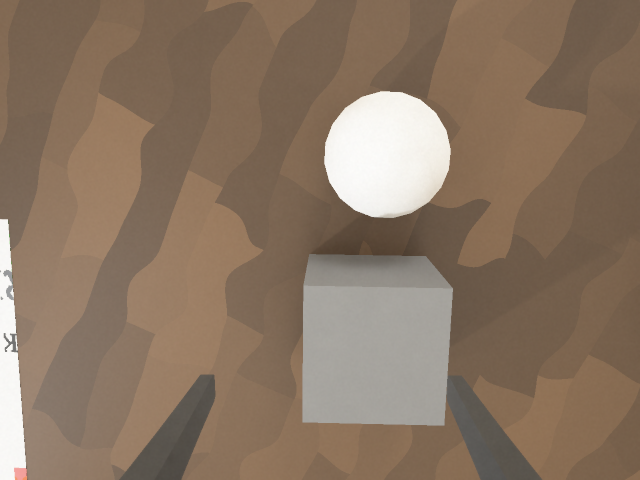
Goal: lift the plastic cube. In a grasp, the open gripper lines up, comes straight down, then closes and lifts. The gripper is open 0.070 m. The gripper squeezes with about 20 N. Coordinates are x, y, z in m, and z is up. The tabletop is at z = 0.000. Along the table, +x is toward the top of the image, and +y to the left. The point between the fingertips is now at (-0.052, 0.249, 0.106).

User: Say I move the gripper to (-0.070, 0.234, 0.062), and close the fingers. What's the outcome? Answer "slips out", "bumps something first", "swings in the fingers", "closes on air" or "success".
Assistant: closes on air

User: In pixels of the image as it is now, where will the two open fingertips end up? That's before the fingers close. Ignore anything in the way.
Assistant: (278, 375) and (458, 376)

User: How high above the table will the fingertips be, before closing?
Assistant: 0.062 m
